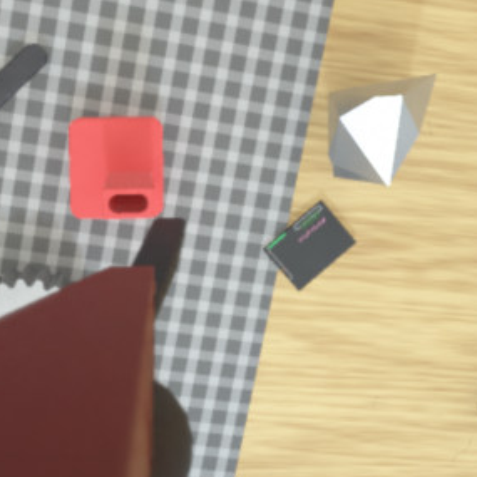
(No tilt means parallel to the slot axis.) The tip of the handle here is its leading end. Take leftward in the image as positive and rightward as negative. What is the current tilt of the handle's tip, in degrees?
-8°
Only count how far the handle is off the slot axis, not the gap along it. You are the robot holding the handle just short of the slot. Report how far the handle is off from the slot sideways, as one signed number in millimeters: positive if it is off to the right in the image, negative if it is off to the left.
+16.7 mm
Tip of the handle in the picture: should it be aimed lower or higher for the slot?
higher
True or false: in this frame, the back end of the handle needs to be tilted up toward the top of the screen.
False
